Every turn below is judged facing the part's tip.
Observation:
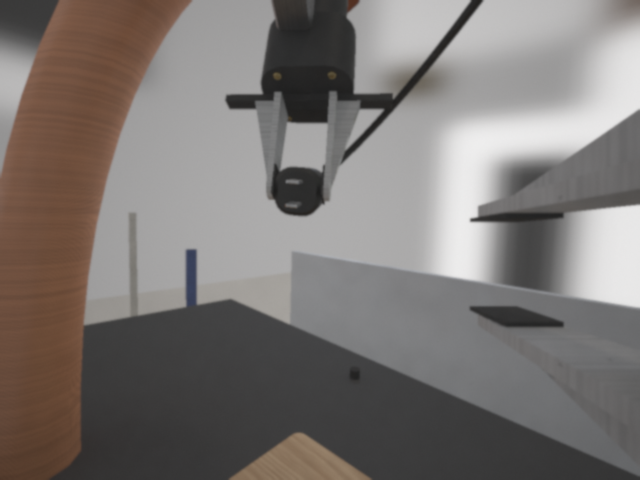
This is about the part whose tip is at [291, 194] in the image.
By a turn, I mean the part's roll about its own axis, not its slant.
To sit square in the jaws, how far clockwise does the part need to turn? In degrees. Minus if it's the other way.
-4
